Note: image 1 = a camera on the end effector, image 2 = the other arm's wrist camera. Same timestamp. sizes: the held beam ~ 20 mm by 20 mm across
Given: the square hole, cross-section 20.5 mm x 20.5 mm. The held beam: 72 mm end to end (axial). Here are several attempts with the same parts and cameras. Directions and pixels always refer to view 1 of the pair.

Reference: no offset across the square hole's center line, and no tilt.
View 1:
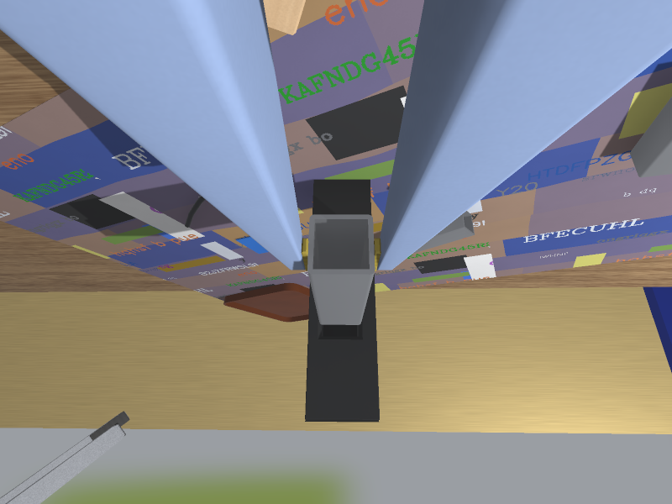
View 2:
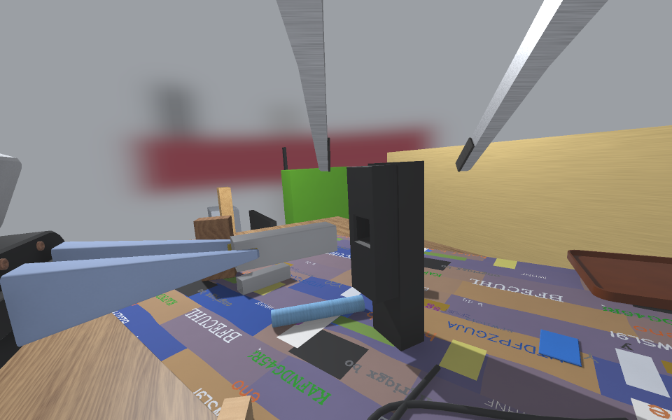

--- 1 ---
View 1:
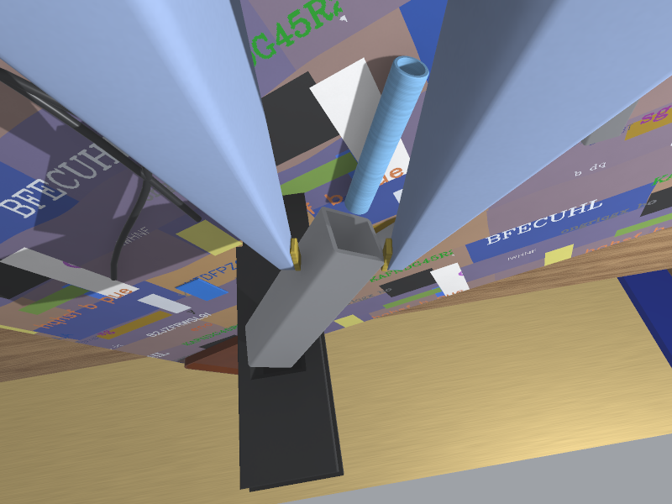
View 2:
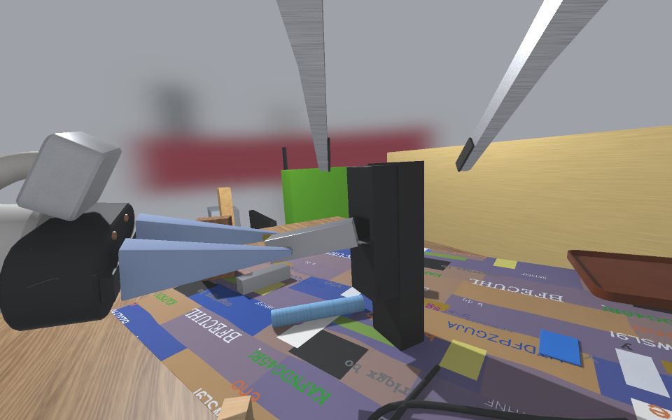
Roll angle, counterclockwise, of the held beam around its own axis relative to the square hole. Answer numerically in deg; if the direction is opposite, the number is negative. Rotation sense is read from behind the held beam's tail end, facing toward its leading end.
2

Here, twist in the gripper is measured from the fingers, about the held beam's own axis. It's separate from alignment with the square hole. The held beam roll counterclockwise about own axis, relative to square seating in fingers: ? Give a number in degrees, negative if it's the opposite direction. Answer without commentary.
16

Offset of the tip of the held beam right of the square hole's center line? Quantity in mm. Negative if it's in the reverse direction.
-2.1

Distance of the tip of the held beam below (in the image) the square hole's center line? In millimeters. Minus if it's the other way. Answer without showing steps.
1.0

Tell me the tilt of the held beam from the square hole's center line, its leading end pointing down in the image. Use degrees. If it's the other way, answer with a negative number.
15
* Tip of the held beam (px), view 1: (268, 345)
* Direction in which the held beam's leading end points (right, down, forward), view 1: [-0.49, 0.65, 0.59]

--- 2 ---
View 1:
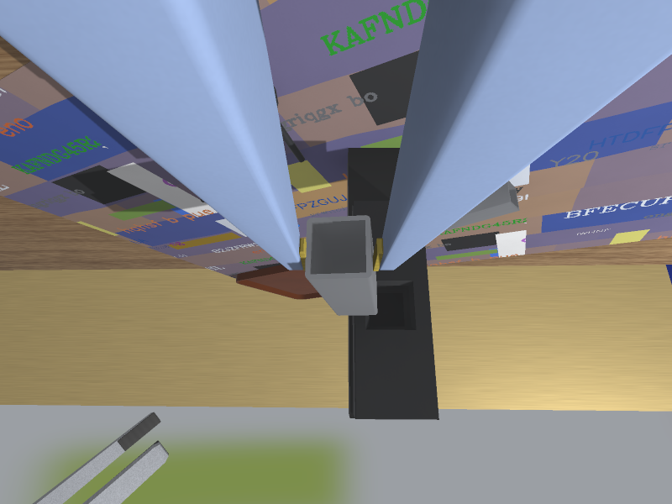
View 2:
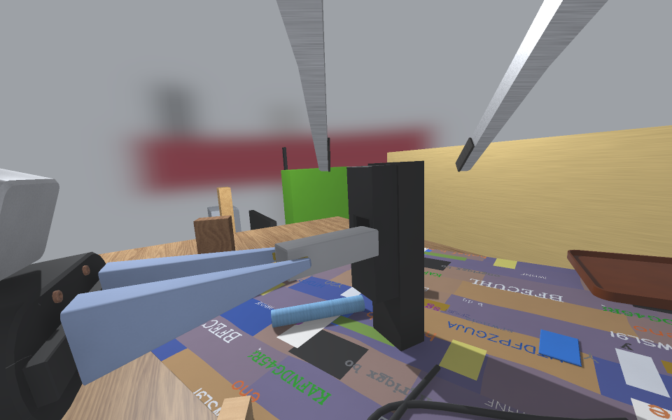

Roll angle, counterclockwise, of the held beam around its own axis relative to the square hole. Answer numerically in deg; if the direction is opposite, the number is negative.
0

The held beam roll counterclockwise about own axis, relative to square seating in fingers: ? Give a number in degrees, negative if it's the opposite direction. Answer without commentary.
0

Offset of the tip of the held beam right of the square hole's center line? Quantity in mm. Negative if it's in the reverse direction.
-16.6

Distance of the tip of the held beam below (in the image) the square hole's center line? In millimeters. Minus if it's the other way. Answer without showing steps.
-4.2

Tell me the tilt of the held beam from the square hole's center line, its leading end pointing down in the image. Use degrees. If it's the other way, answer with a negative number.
0
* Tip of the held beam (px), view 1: (356, 294)
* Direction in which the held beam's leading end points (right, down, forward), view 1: [0.13, 0.31, 0.94]

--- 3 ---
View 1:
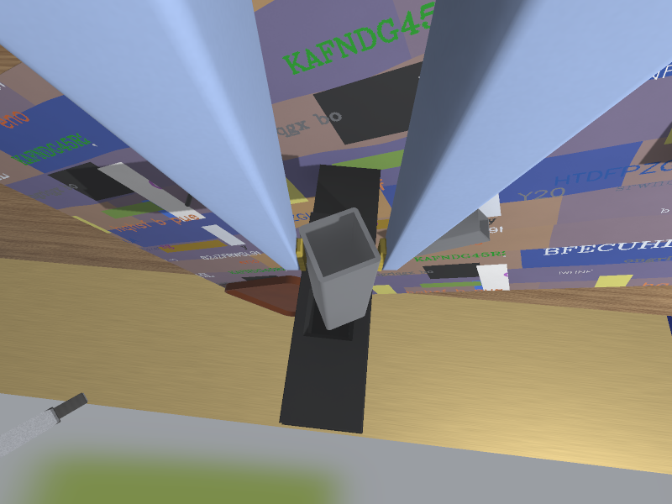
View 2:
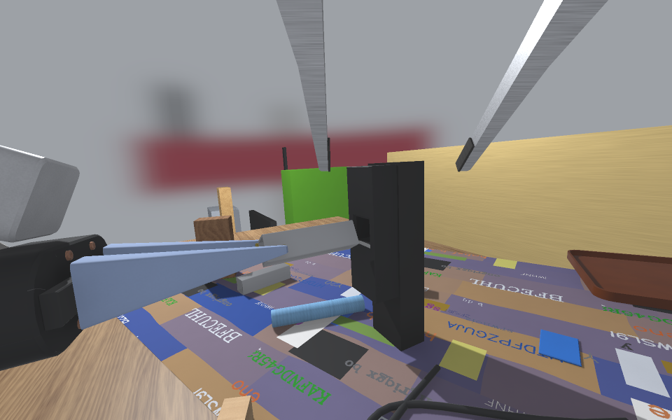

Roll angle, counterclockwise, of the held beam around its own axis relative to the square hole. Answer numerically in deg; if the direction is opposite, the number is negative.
28

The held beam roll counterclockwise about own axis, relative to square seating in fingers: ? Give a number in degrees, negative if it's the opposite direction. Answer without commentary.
22

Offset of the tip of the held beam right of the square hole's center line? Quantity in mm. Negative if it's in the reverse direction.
4.4

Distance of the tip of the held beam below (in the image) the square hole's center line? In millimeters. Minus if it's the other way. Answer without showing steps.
-2.9

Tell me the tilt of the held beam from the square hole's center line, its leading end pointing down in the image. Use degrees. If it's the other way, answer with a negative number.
0
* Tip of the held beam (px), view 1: (339, 304)
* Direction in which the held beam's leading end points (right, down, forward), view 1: [0.01, 0.39, 0.92]
